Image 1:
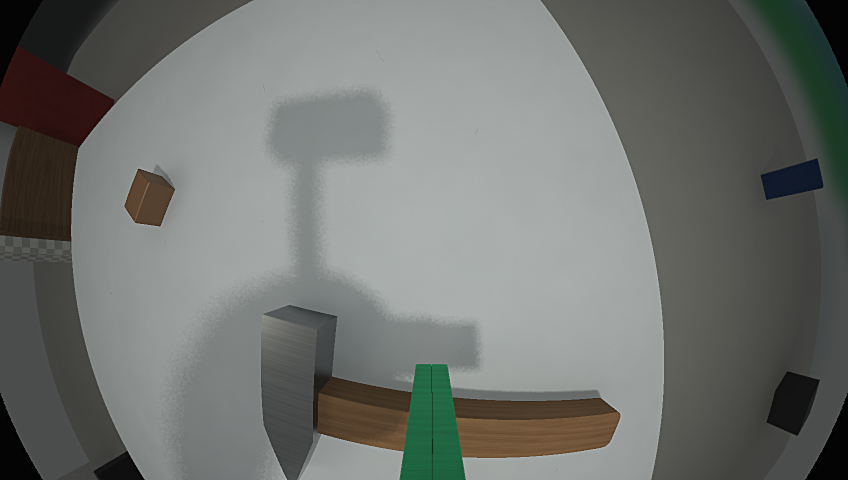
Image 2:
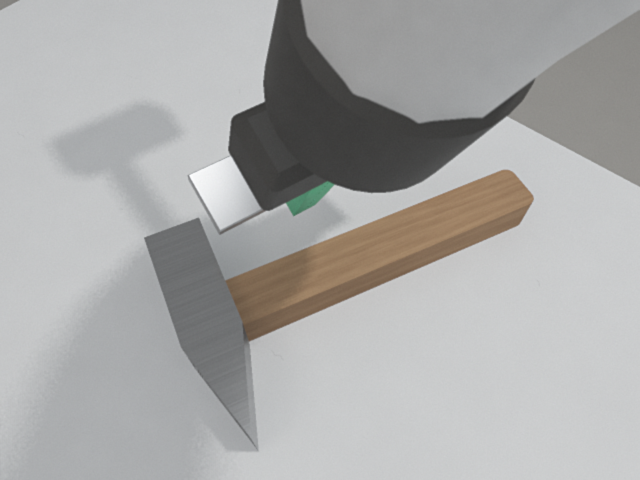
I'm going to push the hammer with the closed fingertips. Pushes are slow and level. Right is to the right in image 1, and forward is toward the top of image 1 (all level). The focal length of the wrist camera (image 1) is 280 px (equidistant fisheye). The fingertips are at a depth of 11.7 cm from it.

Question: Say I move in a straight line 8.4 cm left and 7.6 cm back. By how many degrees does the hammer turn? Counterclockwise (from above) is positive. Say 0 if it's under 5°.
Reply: -12

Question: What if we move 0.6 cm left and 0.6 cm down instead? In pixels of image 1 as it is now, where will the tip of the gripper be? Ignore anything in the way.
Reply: (417, 365)

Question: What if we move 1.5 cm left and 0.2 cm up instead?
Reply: (397, 371)
